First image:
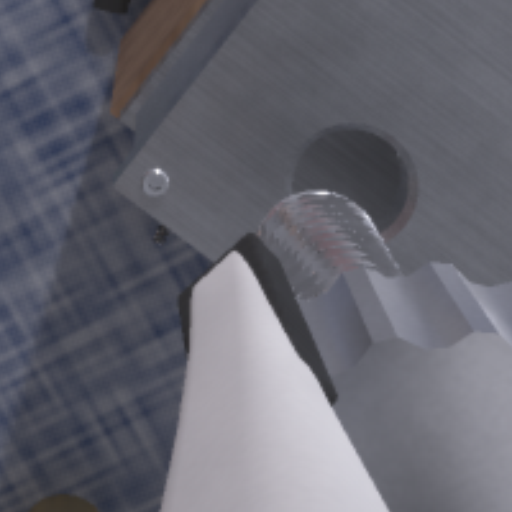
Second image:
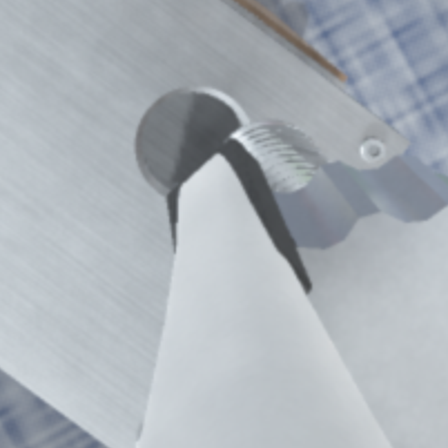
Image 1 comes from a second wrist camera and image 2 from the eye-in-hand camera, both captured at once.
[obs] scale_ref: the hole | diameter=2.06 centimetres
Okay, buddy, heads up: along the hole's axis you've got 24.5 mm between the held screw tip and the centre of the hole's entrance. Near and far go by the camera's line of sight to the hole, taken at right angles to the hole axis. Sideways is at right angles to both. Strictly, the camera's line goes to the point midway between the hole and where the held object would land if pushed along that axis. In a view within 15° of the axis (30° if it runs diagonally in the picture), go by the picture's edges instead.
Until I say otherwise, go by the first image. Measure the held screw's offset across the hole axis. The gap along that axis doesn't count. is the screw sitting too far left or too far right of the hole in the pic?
too far left
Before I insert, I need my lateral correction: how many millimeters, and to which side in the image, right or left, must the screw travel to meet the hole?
9.7 mm, right
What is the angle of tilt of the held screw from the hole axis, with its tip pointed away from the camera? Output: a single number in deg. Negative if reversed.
0
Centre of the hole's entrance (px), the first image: (351, 188)
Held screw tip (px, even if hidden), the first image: (316, 248)
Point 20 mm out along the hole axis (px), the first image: (373, 226)
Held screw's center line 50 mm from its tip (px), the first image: (378, 407)
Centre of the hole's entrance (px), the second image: (194, 145)
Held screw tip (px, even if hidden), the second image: (267, 174)
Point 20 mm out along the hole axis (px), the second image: (208, 178)
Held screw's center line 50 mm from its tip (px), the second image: (343, 302)
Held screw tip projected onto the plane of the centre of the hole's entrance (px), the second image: (244, 134)
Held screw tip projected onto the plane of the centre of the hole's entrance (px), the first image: (296, 199)
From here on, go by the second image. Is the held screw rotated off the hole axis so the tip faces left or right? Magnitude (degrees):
0°
